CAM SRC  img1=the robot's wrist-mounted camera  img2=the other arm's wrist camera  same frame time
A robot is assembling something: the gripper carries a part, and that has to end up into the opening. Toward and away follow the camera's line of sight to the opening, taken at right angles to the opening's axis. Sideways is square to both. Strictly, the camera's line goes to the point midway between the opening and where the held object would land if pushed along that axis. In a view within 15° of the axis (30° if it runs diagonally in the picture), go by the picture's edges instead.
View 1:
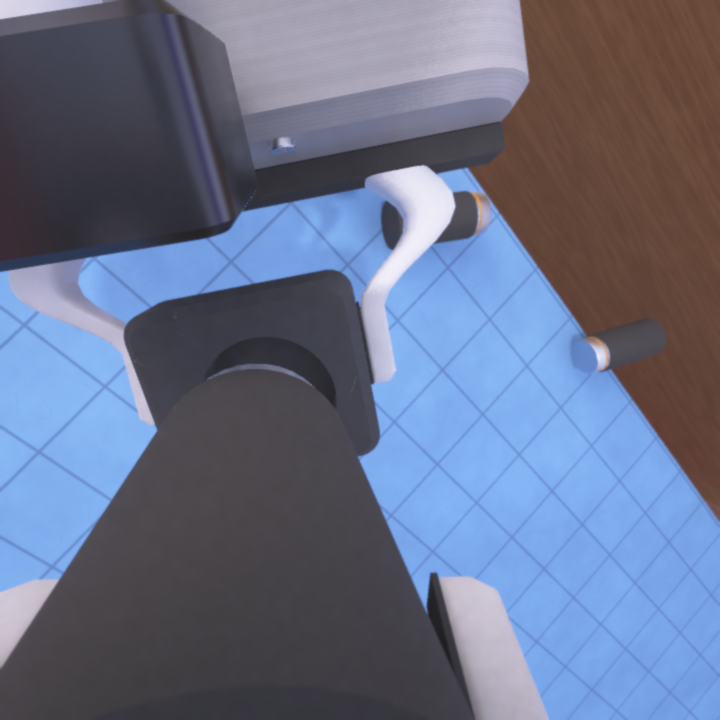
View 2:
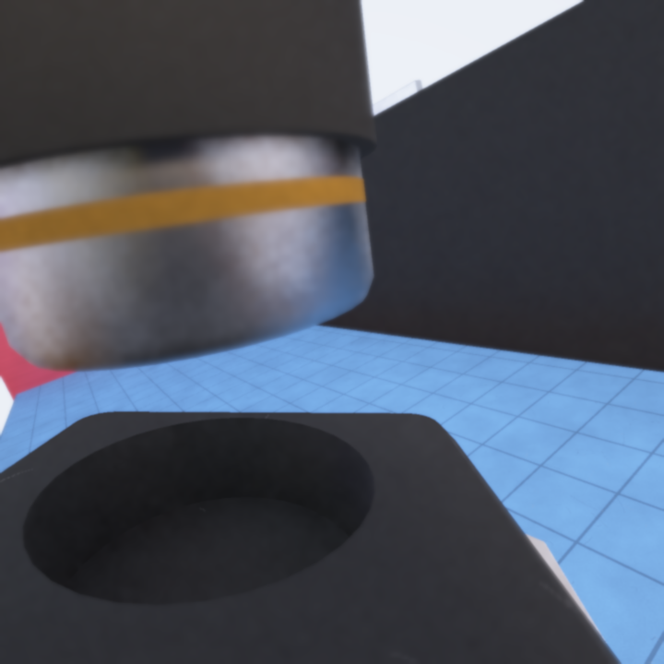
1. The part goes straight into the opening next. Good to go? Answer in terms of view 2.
Not yet. Tilt the part's back end 10° right and 3° to the far side, pivoting on its tip. Then push it straight in.
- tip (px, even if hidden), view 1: [257, 436]
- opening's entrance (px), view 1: [269, 401]
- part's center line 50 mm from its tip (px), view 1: [240, 662]
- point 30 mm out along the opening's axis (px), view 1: [242, 480]
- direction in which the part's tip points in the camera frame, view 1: [-0.19, -0.21, 0.96]
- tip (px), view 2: [212, 312]
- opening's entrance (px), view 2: [216, 476]
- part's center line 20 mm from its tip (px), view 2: [154, 55]
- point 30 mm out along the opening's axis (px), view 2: [205, 136]
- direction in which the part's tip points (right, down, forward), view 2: [0.14, 0.95, 0.26]
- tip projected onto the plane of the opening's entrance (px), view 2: [217, 476]
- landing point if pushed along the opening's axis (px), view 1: [269, 401]
